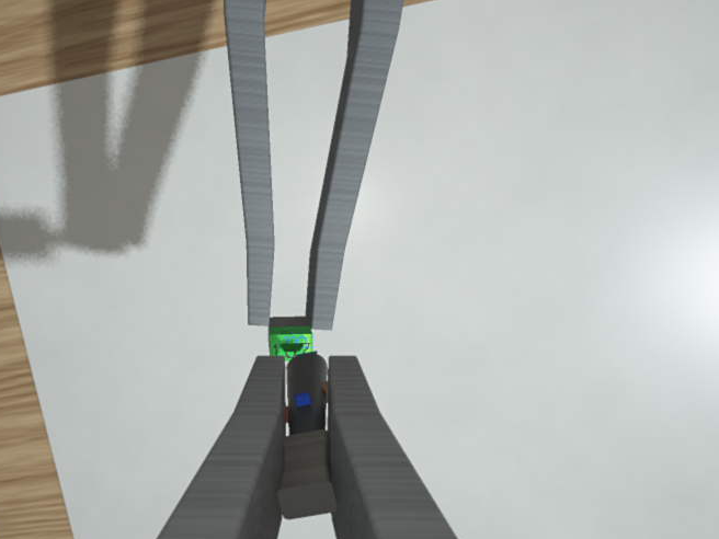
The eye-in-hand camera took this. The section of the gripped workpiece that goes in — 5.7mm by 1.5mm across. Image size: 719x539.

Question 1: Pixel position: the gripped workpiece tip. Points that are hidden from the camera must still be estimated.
(306, 355)

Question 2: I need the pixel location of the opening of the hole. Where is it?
(291, 347)

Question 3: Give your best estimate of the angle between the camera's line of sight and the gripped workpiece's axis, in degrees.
23°

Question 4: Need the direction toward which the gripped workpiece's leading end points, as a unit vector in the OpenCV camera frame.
[0.03, -0.31, 0.95]

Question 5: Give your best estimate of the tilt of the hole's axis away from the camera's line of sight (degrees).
15°

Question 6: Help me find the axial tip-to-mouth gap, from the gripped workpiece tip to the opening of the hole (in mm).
7.9 mm

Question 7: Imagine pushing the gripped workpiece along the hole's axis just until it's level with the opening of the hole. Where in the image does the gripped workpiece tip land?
(304, 347)

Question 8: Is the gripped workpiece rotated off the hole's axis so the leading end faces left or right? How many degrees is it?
Right, 7°

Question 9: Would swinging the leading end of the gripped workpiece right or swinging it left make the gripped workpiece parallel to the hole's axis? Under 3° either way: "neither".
Left

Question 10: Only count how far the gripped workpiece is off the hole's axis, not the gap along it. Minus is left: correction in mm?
-3.3 mm

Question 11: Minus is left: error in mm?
3.3 mm

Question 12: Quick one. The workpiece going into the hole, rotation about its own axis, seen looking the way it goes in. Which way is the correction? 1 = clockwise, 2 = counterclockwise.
1

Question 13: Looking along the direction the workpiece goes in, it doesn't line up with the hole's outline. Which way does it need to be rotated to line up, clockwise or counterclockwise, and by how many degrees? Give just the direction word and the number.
clockwise 12

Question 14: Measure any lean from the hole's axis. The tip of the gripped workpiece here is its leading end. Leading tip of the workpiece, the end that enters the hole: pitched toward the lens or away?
Toward the lens

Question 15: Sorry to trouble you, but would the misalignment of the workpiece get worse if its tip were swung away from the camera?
No
